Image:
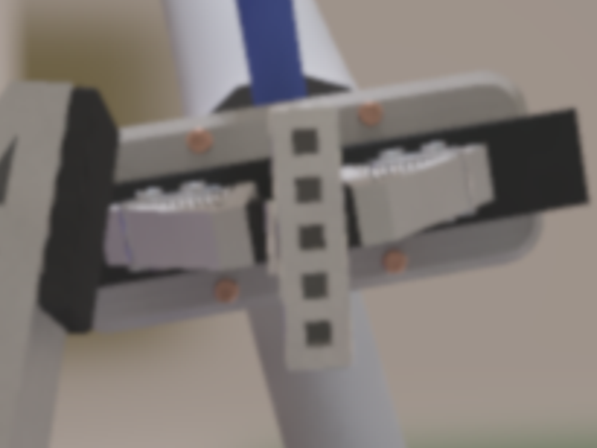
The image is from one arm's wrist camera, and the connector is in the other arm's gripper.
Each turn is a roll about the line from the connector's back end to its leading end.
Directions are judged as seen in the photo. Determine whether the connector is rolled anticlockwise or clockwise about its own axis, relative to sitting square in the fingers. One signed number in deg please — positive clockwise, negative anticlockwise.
6
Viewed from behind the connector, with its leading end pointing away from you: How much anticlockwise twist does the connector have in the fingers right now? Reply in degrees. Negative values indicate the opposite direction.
6
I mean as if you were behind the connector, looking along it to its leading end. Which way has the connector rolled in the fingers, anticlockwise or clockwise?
anticlockwise
